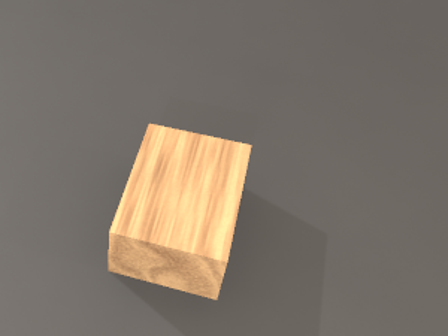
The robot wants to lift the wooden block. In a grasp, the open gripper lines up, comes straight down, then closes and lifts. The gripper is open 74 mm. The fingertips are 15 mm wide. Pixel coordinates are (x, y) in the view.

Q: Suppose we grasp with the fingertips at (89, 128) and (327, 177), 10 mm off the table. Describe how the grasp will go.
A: It's held firmly, and lifts cleanly.
